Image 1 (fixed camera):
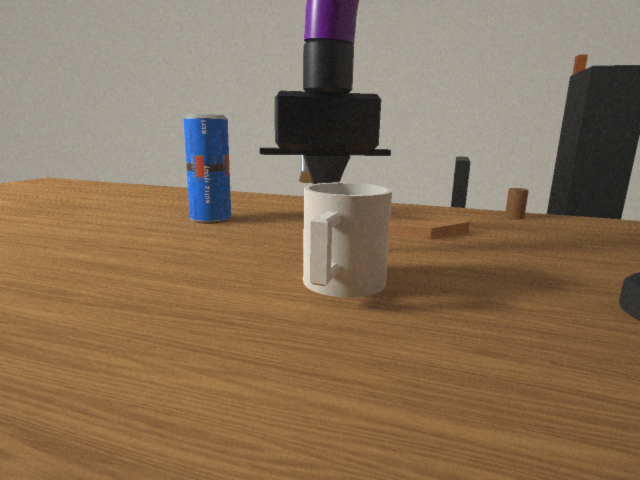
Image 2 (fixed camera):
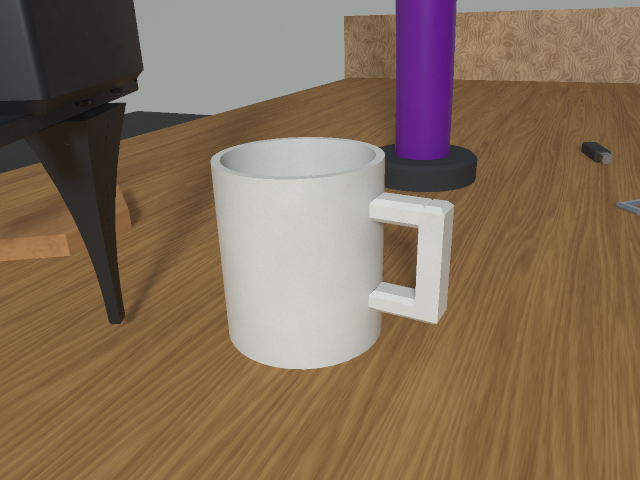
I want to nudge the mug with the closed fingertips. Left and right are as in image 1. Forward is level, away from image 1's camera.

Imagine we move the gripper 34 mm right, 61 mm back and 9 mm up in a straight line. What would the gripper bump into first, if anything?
The mug
